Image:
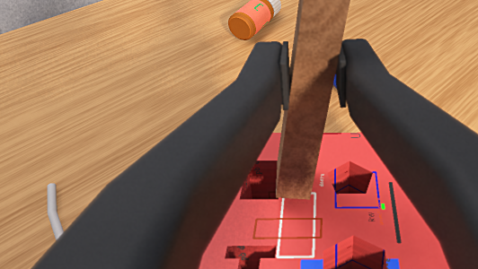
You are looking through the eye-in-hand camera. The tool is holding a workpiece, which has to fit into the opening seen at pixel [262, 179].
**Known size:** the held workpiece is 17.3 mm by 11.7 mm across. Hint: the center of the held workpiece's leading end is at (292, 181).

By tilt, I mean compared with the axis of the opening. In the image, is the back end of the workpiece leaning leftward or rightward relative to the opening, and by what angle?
Rightward, 9°
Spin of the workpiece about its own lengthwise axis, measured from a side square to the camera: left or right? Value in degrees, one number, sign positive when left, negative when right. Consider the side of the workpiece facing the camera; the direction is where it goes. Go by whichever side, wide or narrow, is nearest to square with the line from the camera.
-7
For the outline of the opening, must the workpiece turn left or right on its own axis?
Left
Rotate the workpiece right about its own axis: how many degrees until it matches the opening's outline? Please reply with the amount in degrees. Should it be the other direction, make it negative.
-3
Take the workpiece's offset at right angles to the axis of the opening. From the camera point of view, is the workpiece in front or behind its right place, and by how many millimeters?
In front, 6.3 mm
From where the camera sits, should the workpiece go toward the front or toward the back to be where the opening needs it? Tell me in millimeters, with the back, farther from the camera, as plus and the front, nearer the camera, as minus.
+6.3 mm
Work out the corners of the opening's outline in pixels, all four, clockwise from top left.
(247, 160), (282, 160), (278, 199), (239, 199)
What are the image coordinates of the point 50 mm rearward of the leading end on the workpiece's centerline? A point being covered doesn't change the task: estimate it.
(311, 66)
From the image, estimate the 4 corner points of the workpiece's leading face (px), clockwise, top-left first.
(279, 164), (306, 166), (306, 198), (278, 197)
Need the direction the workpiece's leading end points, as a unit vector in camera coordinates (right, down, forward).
[-0.17, 0.81, 0.56]
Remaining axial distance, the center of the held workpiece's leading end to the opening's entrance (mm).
3.8 mm
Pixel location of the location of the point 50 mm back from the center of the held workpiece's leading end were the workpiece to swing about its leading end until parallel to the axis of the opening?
(285, 64)
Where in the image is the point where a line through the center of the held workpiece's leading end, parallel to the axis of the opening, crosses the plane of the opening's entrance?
(293, 188)
